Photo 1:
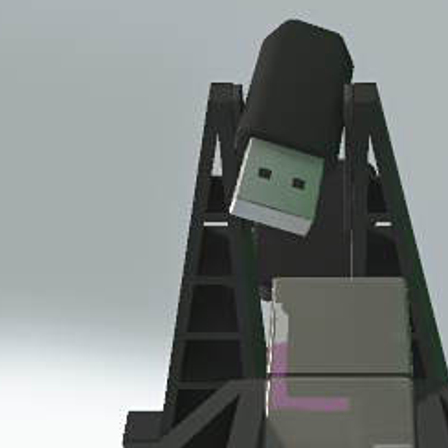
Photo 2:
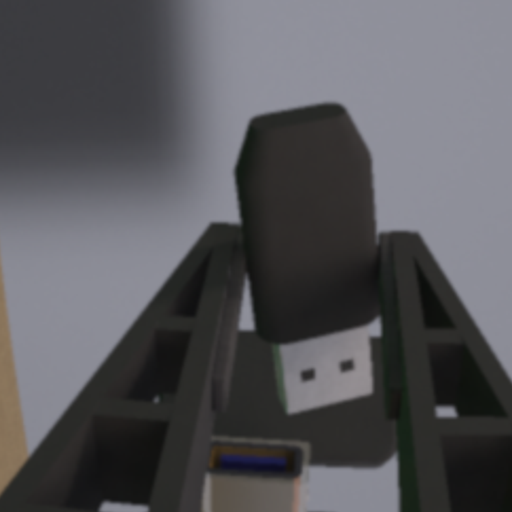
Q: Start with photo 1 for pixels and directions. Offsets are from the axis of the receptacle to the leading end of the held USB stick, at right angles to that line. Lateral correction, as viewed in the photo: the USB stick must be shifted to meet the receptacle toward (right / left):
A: Right
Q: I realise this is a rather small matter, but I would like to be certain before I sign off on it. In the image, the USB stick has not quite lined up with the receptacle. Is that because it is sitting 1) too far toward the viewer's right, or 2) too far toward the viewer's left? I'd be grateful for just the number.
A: 2
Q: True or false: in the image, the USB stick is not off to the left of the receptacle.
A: False
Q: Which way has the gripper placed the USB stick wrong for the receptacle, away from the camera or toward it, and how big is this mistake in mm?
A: Away from the camera, 5.2 mm.
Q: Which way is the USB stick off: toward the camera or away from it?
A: Away from the camera, 5.2 mm.
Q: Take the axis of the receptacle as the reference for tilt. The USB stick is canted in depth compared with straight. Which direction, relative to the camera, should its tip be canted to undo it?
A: Toward the camera
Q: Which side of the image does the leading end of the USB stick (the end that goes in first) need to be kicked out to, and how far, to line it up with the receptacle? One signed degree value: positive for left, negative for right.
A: -7°
